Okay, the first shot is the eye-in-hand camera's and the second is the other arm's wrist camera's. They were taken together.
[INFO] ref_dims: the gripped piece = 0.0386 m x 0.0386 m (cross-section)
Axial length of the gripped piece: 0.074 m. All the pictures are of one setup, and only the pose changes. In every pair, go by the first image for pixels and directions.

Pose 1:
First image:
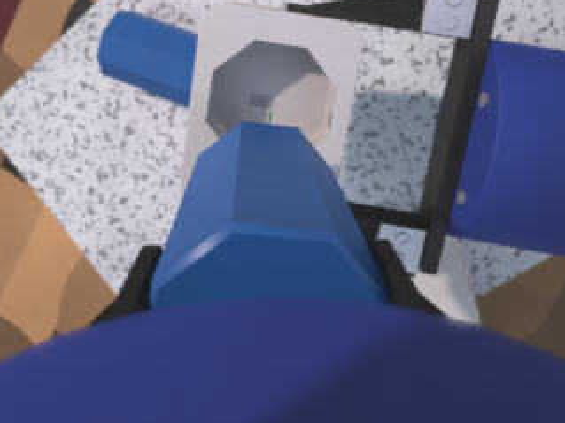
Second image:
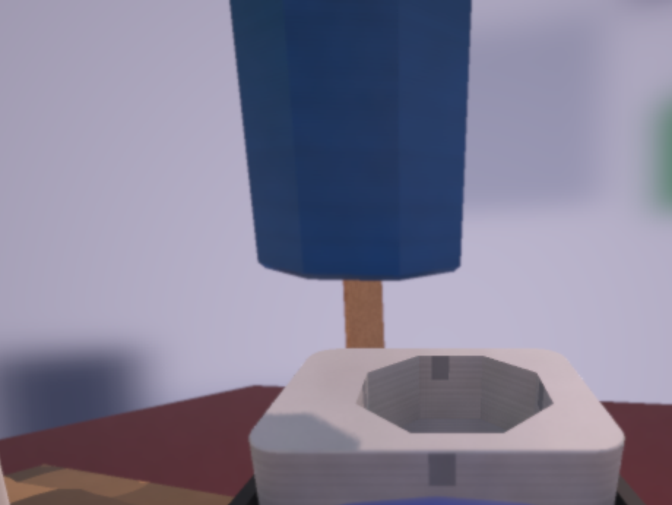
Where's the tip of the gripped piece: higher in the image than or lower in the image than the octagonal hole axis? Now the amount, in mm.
18.5 mm lower
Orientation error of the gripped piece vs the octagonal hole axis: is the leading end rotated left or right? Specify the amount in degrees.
0.3° left
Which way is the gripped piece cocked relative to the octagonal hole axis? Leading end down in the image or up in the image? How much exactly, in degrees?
1.4° down
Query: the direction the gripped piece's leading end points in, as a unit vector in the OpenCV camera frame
[-0.01, -0.16, 0.99]

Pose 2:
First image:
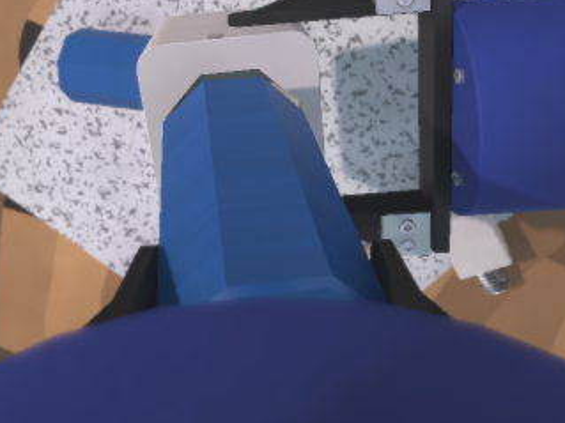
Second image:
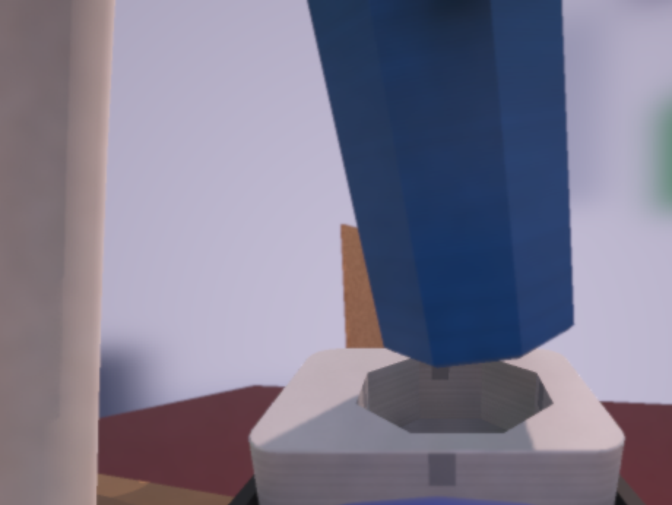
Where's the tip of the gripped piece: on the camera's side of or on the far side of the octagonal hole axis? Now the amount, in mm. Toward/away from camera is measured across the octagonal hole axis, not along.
5.0 mm to the camera's side
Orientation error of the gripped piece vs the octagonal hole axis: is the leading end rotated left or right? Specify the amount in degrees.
4.3° left
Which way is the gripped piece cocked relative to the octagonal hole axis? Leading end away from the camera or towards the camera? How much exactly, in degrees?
8.7° towards
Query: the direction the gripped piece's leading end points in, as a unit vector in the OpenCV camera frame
[-0.14, -0.44, 0.89]

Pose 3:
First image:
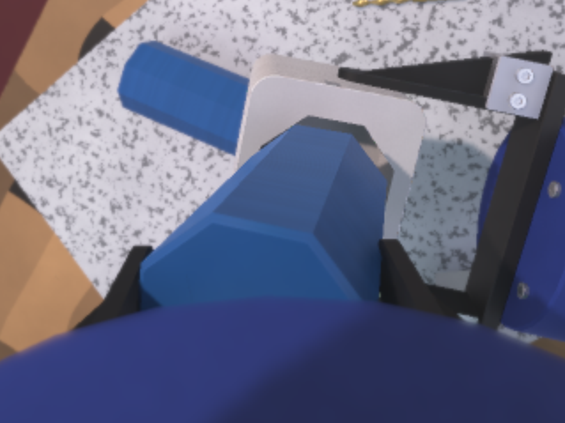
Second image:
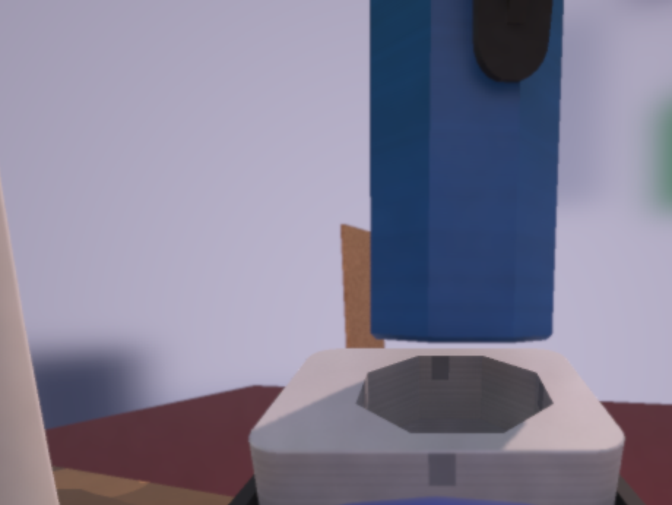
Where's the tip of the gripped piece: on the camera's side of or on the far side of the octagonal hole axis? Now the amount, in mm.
2.5 mm to the camera's side
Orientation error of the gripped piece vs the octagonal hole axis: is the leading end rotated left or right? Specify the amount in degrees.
12.7° right
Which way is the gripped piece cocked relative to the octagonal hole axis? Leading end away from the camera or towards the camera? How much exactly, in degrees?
7.3° away
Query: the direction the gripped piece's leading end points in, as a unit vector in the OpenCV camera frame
[0.24, -0.14, 0.96]

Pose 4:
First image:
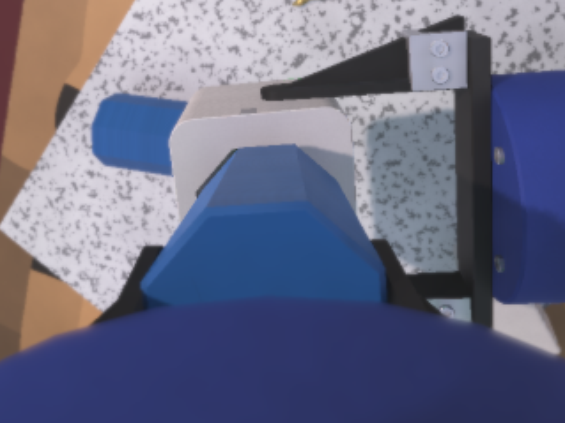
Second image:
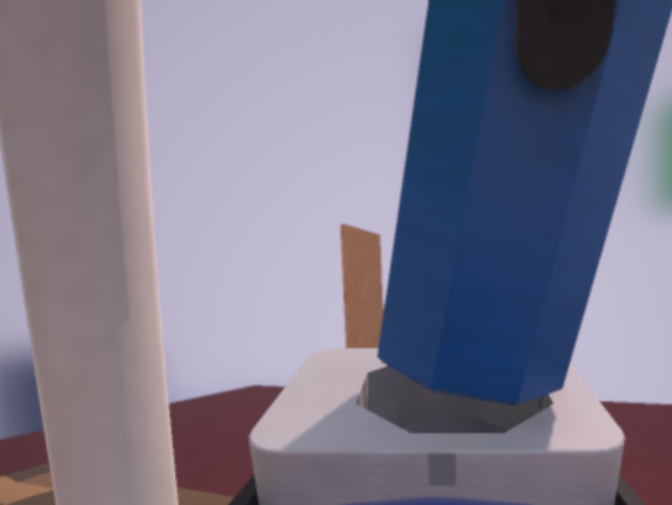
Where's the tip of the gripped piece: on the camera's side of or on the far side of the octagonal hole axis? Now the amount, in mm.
3.1 mm to the camera's side
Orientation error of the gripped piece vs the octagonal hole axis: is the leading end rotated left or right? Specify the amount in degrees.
1.7° right
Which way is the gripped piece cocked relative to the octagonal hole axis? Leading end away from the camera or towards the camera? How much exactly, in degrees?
10.1° away
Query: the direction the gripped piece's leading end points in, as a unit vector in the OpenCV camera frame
[0.03, -0.03, 1.00]
